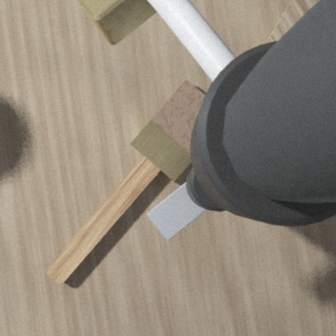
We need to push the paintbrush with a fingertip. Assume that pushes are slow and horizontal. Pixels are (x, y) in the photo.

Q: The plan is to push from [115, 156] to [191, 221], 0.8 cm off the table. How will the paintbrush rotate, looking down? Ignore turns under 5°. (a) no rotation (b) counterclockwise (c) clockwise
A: b
